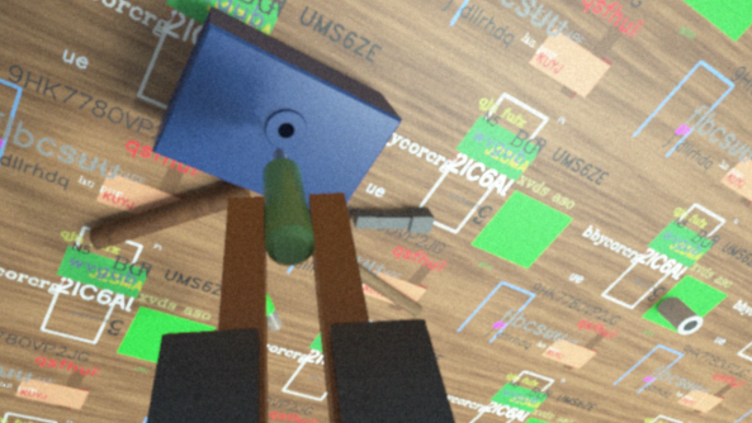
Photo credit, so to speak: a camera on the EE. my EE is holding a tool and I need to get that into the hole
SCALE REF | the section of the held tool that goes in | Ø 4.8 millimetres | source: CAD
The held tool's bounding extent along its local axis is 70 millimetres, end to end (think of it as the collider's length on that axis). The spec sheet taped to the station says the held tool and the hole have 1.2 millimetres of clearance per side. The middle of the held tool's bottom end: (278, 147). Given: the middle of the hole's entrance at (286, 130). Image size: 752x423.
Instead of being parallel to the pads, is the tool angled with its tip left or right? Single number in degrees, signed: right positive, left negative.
-2
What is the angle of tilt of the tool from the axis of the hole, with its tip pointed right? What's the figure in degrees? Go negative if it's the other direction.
2
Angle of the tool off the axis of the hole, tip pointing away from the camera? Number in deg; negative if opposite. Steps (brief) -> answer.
If it were straight, the tool would be seen about 27° from end-on
It's seen about 23° from end-on
Its back end leans 27 - 23 = 4° toward the camera, so its tip points away from the camera
=> 4
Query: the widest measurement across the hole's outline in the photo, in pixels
17
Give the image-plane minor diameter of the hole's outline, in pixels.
16
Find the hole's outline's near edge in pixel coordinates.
(284, 122)
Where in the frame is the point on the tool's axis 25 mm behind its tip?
(281, 176)
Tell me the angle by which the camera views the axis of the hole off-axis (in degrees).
25
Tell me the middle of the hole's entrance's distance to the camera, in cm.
20.5 cm
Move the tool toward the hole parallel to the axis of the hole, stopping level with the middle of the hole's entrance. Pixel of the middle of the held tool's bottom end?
(275, 132)
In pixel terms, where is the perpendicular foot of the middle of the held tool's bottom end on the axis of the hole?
(290, 145)
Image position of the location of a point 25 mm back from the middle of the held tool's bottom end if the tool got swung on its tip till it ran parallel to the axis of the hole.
(284, 179)
